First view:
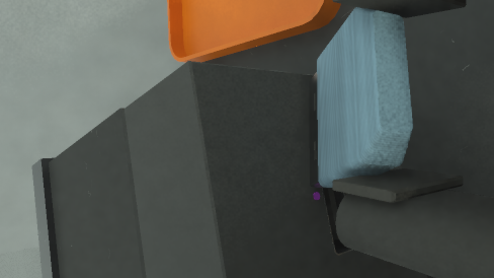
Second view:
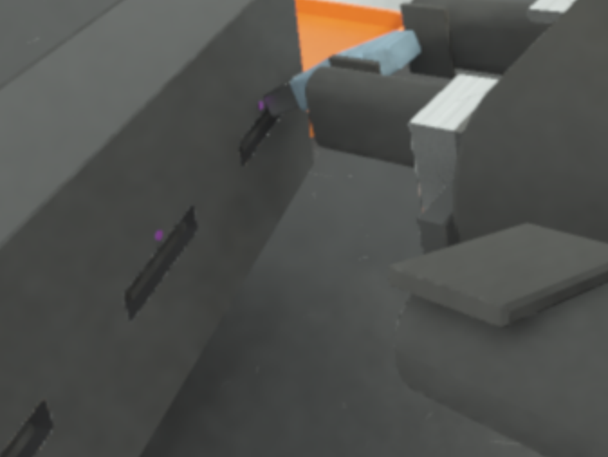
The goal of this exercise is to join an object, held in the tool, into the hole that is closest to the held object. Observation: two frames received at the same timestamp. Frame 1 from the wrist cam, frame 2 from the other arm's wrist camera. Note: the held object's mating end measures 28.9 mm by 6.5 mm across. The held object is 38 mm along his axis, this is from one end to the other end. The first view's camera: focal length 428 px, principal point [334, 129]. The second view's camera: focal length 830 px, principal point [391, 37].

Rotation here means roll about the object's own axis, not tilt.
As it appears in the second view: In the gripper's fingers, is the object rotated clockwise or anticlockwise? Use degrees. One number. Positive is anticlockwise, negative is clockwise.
-7
